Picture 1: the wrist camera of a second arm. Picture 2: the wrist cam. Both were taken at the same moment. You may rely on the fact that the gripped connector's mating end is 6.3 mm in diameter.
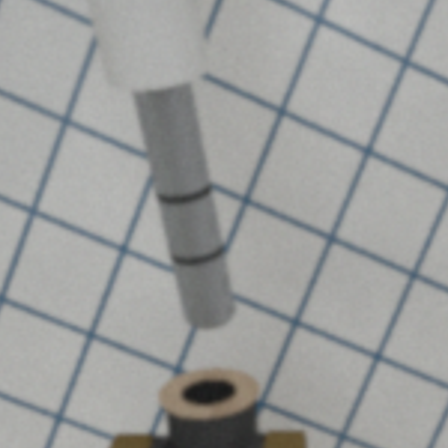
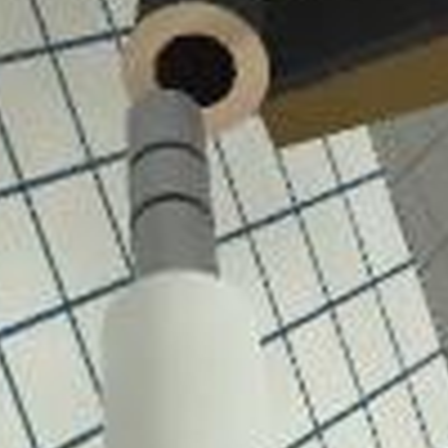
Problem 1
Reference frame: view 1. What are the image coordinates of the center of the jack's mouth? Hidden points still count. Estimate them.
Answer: (209, 392)
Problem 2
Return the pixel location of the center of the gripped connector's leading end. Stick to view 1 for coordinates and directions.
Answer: (211, 320)
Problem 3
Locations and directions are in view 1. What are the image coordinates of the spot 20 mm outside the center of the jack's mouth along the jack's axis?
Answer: (190, 239)
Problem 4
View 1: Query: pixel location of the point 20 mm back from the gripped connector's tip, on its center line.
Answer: (177, 162)
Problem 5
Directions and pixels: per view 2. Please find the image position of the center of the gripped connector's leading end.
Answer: (164, 117)
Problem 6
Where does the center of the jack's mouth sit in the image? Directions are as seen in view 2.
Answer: (195, 70)
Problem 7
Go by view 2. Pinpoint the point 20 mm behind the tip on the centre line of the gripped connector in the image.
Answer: (174, 255)
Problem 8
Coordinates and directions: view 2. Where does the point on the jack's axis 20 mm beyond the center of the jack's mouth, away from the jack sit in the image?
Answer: (183, 187)
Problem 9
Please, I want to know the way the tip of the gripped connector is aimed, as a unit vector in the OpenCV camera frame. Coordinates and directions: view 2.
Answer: [-0.11, -0.64, 0.76]
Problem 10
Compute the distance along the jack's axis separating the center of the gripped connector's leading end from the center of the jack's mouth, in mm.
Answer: 8.9
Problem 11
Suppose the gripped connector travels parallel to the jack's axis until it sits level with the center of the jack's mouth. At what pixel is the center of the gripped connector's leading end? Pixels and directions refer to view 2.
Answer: (170, 68)
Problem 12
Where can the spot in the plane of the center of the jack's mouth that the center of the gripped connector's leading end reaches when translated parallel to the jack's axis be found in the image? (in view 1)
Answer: (218, 384)
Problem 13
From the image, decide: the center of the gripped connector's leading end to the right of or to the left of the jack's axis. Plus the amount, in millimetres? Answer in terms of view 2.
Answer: 2.1 mm left
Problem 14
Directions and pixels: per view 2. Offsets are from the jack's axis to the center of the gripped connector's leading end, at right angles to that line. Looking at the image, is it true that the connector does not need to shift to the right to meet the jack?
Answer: No
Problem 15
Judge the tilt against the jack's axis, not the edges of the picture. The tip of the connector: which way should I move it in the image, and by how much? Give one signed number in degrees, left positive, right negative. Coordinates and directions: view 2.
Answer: -5°
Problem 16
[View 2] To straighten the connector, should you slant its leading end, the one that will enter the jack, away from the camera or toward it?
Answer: away
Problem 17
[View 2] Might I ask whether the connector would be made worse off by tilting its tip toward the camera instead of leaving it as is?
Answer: Yes
